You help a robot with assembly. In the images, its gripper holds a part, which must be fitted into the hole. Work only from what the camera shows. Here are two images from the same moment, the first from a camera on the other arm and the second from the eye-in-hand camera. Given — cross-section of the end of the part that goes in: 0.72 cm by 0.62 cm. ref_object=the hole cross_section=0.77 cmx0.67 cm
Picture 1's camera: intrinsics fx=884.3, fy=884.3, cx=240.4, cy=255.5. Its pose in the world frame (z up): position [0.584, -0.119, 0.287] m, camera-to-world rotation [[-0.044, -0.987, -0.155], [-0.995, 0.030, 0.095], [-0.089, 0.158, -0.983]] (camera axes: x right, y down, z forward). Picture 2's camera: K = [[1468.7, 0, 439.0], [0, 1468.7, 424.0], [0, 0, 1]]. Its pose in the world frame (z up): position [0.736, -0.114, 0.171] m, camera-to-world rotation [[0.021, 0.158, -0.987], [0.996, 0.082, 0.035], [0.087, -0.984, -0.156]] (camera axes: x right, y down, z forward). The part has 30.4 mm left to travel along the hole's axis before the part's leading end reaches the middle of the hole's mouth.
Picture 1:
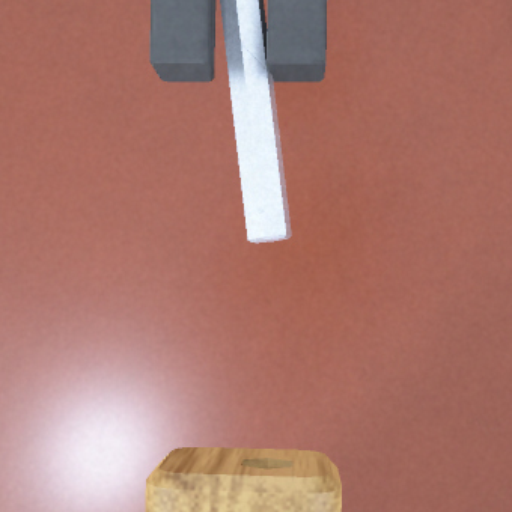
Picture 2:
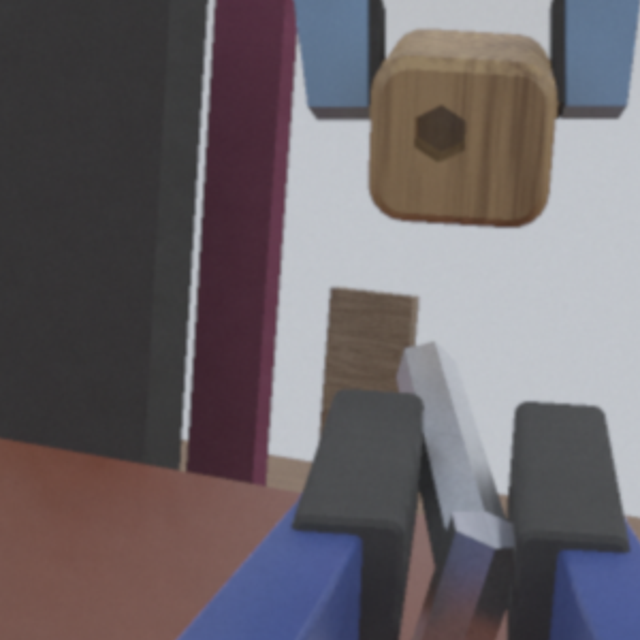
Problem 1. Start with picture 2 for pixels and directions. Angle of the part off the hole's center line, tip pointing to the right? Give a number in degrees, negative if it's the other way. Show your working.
Tip at x=425, y=368
50 mm back along its center line: x=475, y=559
If it were straight, that would be at x=396, y=552
The difference has a component of 78.8 px to the right
At about 11.69 px/mm, that's 78.8 / 11.69 = 6.7 mm
Its tail end leans asin(6.7 / 50) = 8° that way, so its tip points to the left
Answer: -8

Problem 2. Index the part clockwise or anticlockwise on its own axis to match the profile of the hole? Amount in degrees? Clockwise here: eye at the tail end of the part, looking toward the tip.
13° anticlockwise

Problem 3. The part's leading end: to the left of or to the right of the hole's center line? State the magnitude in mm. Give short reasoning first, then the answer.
Tip at x=425, y=368, hole at x=440, y=134
Gap along the axis ≈ 30.4 mm
Pushed straight in, it lands at x=437, y=298
Its miss has a component of 3.0 px to the left
Scale that way ≈ 7.46 px/mm
Offset = 3.0 / 7.46 = 0.4 mm
Answer: 0.4 mm left

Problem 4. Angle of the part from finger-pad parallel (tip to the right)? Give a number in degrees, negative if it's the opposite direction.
-8

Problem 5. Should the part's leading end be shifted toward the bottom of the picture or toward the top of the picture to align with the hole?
Up

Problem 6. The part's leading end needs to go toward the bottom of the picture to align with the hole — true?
No
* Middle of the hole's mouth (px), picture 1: x=267, y=463
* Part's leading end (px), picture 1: x=270, y=240
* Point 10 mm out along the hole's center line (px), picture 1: x=268, y=385
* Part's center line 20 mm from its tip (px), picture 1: x=255, y=114
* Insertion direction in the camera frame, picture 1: [-0.02, 1.00, -0.04]
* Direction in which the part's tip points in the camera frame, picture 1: [0.12, 0.99, -0.06]
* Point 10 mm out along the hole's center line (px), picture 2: x=436, y=147
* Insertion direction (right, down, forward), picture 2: [0.04, -0.35, 0.94]
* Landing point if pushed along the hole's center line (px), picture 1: x=266, y=436

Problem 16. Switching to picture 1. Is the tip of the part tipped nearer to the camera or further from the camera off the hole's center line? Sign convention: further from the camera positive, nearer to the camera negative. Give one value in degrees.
-1

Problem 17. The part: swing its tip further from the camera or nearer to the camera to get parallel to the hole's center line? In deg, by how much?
1° further
